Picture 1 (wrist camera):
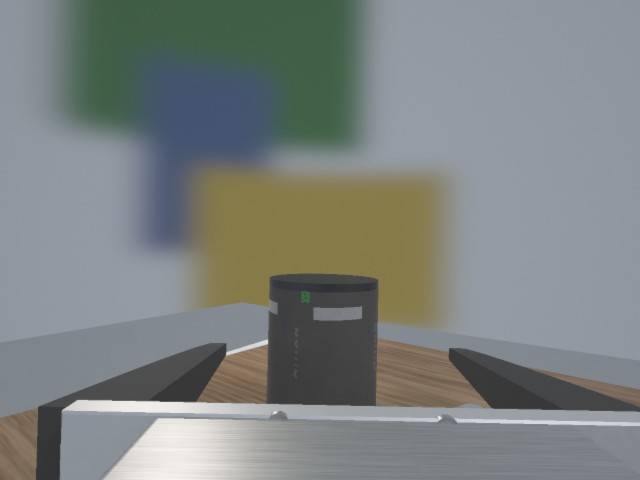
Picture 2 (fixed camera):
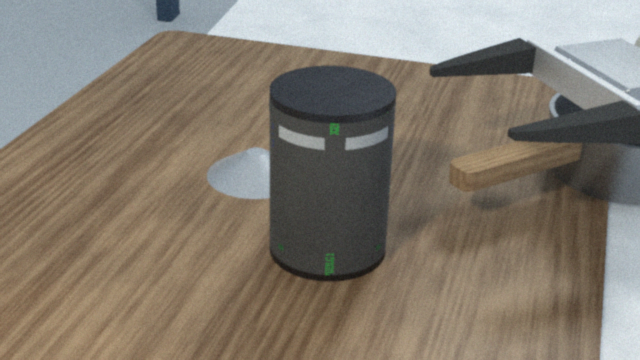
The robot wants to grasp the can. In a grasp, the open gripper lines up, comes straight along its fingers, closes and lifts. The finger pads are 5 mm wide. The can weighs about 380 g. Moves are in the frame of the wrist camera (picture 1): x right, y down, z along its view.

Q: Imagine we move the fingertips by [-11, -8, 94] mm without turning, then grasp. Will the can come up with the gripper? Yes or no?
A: Yes
